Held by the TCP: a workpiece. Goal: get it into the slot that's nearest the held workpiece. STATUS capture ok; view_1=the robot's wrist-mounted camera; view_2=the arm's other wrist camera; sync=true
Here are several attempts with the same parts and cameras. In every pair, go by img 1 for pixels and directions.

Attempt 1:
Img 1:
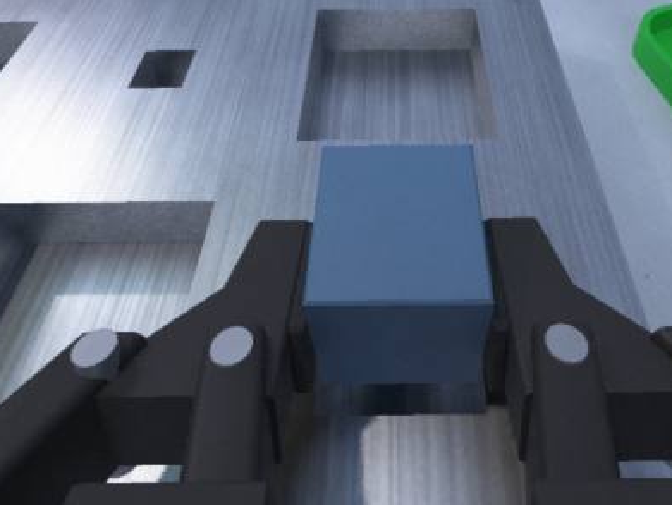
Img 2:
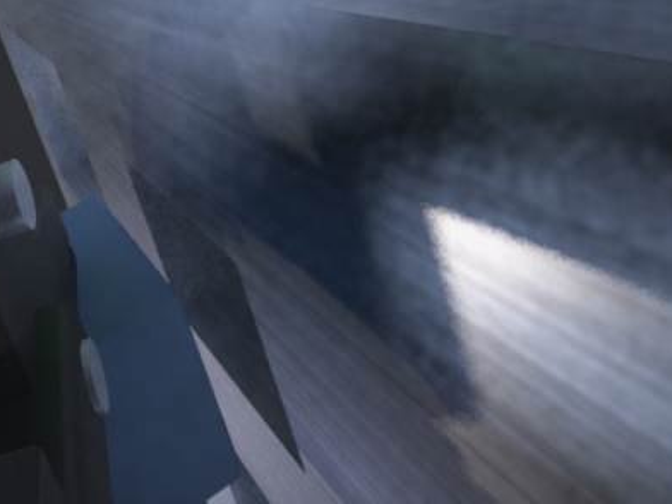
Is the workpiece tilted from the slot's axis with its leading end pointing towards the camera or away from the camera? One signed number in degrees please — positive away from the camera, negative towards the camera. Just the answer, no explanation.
0
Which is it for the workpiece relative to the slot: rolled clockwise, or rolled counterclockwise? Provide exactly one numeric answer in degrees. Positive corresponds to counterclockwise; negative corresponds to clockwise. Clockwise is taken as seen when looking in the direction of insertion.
0
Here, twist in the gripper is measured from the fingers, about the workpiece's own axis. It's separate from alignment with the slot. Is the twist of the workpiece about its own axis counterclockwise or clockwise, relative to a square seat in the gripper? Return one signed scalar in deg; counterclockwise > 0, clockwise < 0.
0
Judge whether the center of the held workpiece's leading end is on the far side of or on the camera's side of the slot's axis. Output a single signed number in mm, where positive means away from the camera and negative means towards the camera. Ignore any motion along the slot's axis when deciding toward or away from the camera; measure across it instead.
+0.4

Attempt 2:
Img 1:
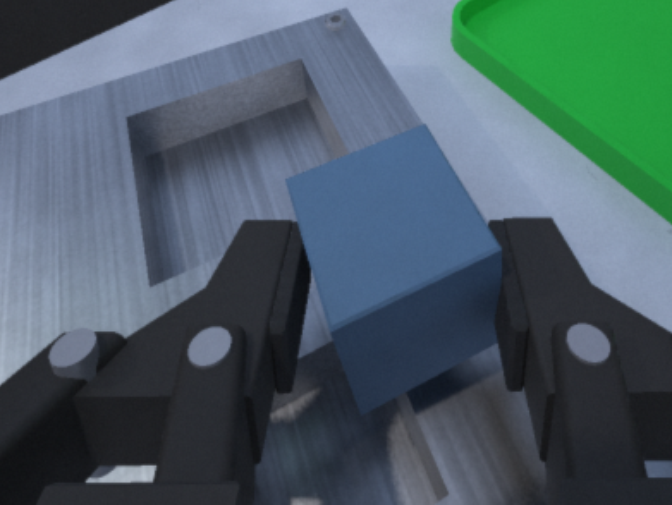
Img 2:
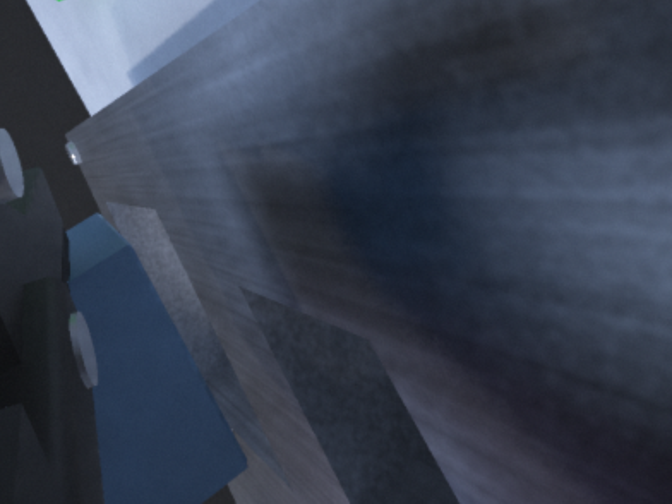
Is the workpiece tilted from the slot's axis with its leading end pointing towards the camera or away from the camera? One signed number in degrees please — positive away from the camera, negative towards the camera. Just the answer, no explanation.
-3
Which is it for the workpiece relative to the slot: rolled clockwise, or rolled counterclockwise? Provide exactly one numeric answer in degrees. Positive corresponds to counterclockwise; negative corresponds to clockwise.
-3
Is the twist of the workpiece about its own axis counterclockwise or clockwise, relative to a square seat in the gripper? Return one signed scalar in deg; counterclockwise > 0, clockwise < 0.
+22
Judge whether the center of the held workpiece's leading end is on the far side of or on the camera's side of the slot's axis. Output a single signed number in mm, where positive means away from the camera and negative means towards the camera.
+13.0

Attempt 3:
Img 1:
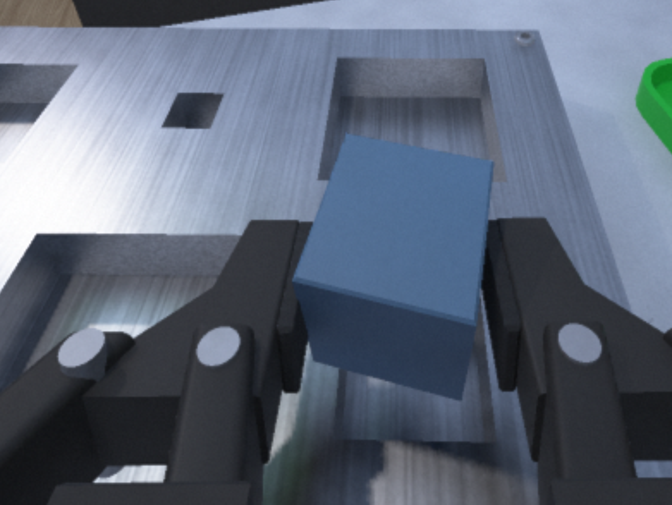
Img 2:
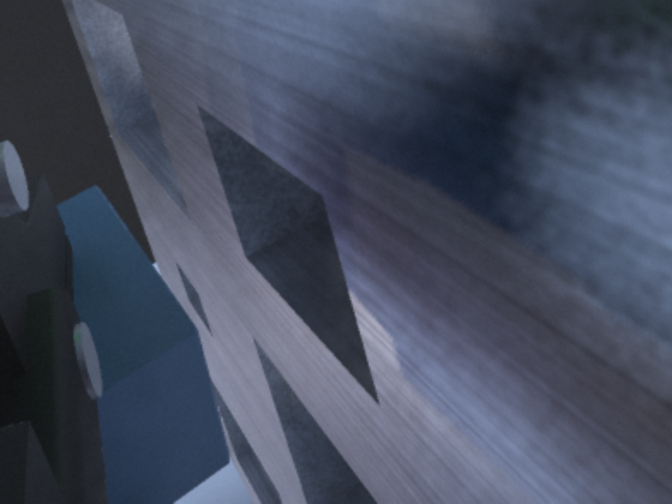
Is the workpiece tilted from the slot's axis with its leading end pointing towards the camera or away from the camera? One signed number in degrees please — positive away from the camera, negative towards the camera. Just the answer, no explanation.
+5
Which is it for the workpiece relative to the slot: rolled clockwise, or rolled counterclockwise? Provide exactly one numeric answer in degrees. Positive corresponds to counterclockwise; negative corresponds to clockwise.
-12
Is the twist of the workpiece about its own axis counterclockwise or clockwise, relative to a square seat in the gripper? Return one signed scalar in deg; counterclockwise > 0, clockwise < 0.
-13
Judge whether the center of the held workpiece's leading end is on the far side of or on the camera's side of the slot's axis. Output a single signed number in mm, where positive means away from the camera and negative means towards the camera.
-0.3

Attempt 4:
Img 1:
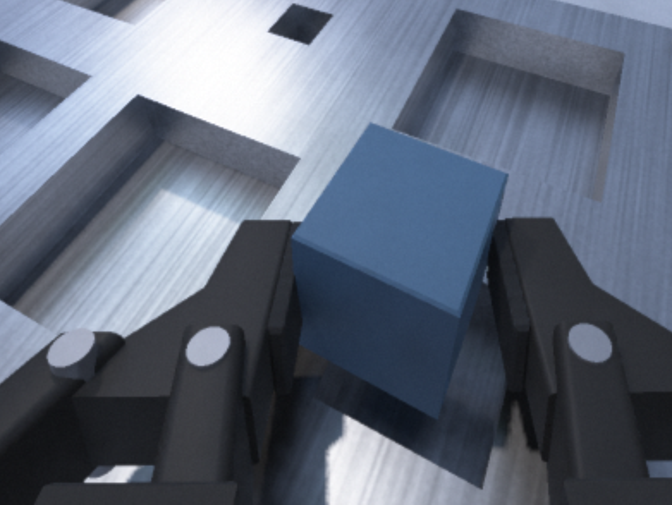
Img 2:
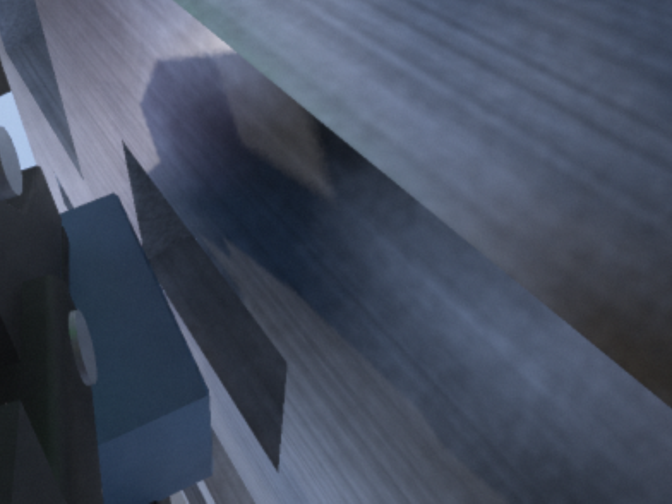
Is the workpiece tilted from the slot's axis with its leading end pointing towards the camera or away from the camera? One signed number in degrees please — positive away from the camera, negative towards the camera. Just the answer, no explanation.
-6
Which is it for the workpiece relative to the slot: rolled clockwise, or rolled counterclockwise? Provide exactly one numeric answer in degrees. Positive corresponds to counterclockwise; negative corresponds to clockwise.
-1
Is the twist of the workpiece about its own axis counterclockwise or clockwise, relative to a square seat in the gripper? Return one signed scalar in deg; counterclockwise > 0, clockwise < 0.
-24
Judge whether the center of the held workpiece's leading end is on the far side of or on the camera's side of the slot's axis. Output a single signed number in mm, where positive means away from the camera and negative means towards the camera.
+3.6

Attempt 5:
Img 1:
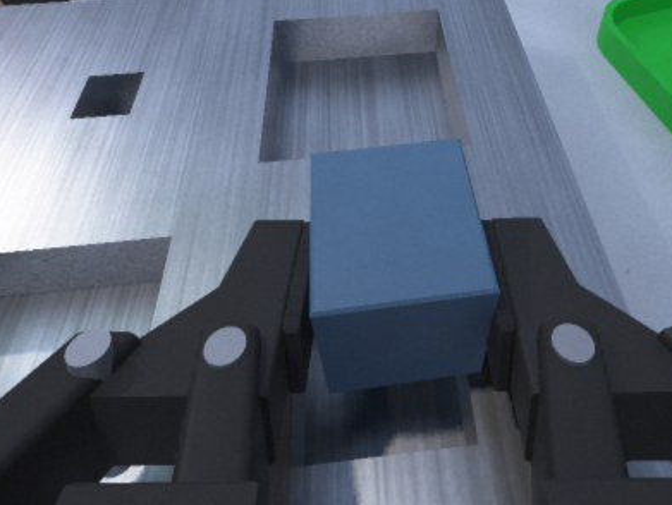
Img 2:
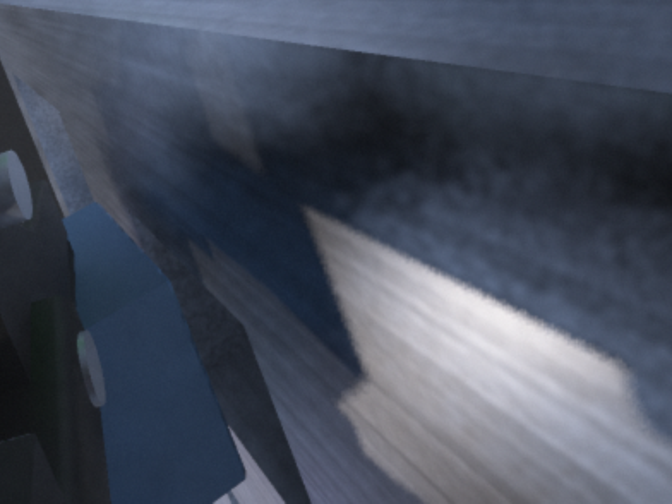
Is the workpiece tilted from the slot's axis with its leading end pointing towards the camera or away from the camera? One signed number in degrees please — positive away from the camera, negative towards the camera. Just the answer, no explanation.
0
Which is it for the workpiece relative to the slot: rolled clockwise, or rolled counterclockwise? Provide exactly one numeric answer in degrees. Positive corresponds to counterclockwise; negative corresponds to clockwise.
+1
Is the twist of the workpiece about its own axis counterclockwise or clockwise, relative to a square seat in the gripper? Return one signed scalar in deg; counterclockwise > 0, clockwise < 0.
+7
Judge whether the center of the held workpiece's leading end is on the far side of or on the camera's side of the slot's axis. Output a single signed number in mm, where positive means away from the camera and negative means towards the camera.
+5.6
